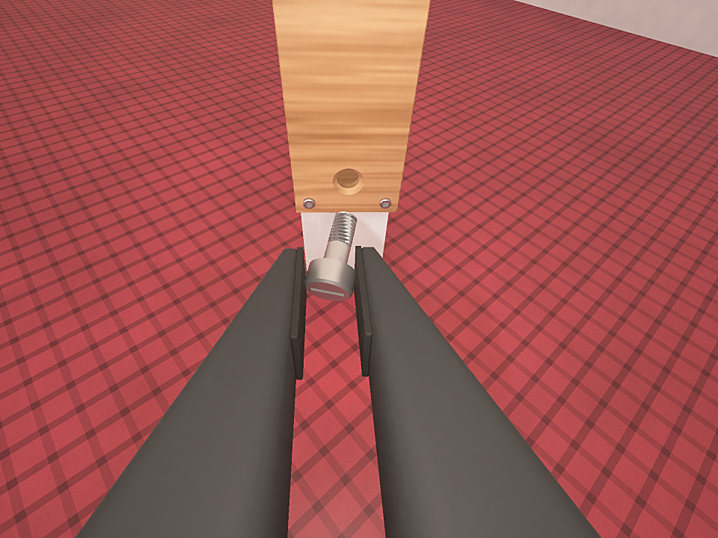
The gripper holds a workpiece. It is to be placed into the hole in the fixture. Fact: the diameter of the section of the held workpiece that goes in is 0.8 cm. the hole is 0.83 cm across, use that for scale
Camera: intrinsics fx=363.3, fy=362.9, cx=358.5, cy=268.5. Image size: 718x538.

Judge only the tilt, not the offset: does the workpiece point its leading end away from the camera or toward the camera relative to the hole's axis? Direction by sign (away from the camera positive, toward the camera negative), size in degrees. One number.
-14

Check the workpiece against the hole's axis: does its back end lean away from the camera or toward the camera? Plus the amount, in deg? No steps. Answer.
away, 14°

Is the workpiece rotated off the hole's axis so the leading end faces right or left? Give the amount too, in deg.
right, 15°

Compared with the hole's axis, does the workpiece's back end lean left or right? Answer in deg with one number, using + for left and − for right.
15

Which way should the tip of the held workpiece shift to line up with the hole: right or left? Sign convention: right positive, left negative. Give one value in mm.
1.6

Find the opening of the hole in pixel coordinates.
(348, 182)

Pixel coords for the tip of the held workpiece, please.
(346, 217)

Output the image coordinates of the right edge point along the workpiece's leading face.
(357, 219)

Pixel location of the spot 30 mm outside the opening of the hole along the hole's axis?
(352, 238)

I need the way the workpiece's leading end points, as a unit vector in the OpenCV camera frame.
[0.19, -0.88, 0.44]

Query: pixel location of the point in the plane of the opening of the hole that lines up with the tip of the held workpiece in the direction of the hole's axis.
(344, 181)

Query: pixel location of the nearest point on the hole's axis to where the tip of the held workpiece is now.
(350, 218)

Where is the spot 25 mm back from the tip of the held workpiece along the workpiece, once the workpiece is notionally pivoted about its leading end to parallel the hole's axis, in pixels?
(349, 274)
